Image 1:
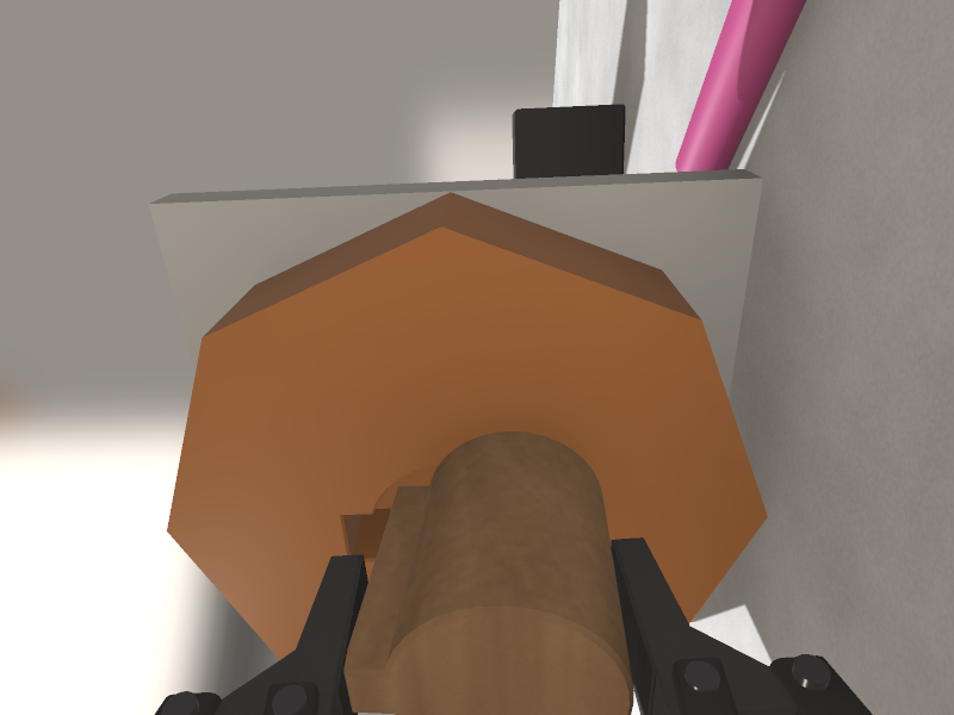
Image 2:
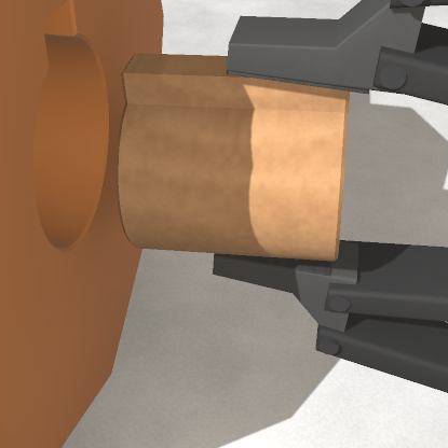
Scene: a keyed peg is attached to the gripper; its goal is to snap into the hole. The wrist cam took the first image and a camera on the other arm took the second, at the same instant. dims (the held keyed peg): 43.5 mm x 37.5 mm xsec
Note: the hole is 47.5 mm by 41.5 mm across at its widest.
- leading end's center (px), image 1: (514, 503)
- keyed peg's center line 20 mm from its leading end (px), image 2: (227, 170)
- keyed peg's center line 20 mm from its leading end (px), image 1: (511, 572)
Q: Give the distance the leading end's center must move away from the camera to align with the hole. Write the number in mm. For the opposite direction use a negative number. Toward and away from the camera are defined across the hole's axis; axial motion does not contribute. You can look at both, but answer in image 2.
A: -20.9
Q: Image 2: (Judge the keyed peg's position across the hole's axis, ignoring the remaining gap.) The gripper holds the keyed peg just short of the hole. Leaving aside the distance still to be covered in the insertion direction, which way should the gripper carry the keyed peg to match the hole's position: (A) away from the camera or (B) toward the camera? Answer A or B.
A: B
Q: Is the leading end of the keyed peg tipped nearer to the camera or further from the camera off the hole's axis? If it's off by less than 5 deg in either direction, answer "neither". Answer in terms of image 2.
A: neither
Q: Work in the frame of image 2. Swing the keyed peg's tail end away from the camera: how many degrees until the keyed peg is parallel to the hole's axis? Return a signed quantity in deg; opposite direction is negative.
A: 2
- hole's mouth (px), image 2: (76, 145)
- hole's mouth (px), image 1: (457, 536)
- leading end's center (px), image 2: (140, 165)
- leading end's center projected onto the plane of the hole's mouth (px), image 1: (513, 480)
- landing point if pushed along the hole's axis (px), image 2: (106, 162)
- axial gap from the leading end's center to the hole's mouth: 8.0 mm
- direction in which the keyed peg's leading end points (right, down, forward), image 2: [-0.99, -0.07, 0.13]
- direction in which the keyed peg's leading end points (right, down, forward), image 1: [0.08, -0.44, 0.90]
